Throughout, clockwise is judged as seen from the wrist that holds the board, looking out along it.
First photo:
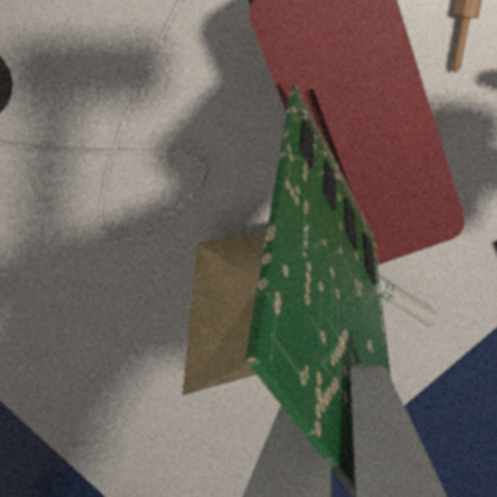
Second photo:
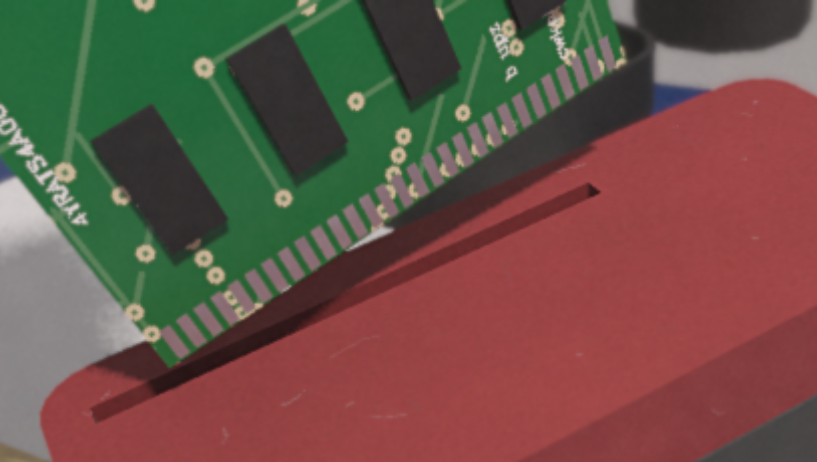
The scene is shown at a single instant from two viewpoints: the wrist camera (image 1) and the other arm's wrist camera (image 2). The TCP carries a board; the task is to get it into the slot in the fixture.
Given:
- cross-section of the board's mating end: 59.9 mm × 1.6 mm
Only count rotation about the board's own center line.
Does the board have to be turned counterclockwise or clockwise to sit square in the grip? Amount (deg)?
Clockwise, 22°
